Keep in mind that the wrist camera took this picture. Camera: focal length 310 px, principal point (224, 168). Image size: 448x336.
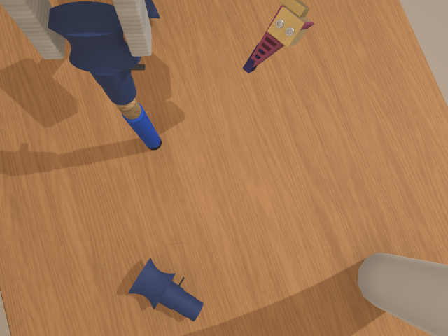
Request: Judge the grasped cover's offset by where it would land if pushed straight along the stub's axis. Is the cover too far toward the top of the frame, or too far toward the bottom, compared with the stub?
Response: Too far toward the top

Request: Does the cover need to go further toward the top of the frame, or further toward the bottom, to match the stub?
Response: Further toward the bottom

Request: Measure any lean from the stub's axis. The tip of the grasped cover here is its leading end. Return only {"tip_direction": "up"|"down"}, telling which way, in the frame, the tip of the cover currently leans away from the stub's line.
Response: {"tip_direction": "down"}
